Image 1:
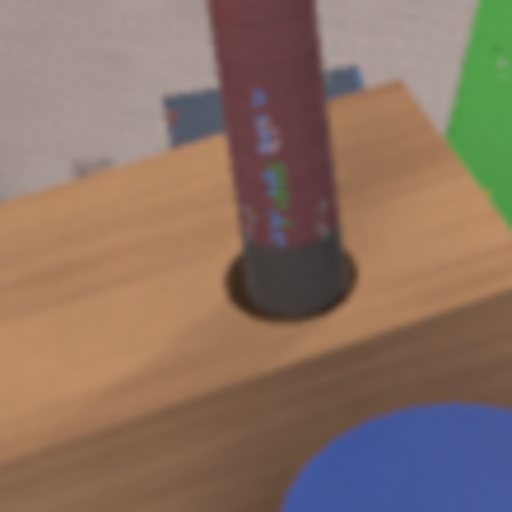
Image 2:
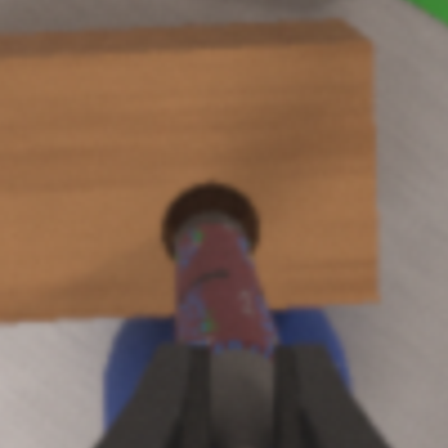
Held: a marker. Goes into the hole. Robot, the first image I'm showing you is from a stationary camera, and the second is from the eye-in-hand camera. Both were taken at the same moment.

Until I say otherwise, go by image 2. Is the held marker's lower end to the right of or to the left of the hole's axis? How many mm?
0.0 mm
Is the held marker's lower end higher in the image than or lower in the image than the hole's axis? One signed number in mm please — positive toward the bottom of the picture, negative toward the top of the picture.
+3.6
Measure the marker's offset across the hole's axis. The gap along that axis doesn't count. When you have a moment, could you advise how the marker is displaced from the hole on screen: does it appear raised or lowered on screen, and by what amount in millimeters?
Lowered, 3.6 mm
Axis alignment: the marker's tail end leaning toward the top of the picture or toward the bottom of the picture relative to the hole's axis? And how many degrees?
up, 4.2°
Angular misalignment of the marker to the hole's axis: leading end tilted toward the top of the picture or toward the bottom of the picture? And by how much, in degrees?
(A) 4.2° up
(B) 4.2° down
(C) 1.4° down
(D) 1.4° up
B
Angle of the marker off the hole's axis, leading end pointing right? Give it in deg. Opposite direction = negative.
-0.7
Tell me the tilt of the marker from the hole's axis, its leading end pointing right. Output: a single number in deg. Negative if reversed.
-0.7
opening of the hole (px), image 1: [291, 277]
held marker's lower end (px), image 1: [298, 288]
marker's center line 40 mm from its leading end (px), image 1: [271, 77]
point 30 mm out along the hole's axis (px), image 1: [273, 131]
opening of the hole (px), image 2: [210, 230]
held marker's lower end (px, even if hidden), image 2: [211, 247]
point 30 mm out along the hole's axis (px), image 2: [213, 269]
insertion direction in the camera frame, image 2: [-0.06, -0.18, 0.98]
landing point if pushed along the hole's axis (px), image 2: [211, 246]
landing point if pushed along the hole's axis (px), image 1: [298, 291]
